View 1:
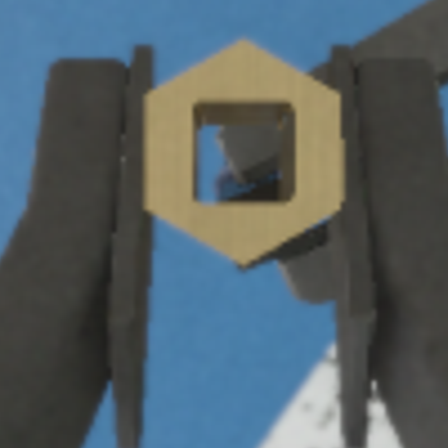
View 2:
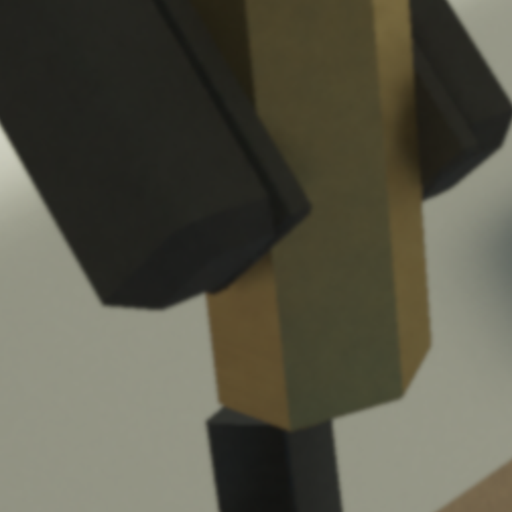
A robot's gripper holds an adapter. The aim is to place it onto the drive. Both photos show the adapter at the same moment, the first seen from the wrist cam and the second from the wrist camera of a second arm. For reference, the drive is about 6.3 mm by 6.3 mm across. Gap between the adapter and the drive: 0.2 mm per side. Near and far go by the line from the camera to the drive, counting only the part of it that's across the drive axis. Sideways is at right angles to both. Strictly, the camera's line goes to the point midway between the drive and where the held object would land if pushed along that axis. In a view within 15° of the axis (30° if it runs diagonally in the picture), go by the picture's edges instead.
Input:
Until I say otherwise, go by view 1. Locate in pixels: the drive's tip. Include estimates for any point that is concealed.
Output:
[260, 225]

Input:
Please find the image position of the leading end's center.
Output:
[240, 165]

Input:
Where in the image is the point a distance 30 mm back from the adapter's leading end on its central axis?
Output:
[242, 152]

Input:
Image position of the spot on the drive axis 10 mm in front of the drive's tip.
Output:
[261, 231]

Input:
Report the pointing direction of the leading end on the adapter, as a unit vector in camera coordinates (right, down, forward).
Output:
[-0.01, 0.09, 1.00]

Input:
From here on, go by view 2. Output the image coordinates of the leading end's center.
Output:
[331, 376]

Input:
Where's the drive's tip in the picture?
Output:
[268, 401]

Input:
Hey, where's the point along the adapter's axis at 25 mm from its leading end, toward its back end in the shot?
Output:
[301, 59]

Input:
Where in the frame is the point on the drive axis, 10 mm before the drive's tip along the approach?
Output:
[253, 280]

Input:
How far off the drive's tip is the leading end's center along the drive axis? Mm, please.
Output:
2.3 mm

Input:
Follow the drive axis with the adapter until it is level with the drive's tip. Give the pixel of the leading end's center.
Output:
[334, 404]

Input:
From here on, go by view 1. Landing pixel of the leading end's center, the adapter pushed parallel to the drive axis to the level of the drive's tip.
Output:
[240, 164]

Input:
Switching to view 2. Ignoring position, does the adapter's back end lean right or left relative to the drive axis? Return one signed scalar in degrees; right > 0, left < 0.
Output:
+1

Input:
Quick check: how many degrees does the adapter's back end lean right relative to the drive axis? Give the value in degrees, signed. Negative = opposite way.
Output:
+1

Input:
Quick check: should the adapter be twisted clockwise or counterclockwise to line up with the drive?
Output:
counterclockwise

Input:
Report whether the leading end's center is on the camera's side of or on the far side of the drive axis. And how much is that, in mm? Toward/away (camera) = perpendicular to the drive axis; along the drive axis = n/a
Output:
Camera's side, 3.2 mm

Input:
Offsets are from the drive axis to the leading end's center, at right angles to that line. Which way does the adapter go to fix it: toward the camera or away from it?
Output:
Away from the camera, 3.2 mm.

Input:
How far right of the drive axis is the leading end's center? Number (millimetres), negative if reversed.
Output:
+4.4

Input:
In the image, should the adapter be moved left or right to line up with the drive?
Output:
Left

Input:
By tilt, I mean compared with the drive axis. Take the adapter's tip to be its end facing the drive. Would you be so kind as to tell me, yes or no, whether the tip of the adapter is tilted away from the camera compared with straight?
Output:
Yes

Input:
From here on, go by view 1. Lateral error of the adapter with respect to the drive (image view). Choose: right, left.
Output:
Left

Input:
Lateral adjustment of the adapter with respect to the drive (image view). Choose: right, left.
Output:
Right
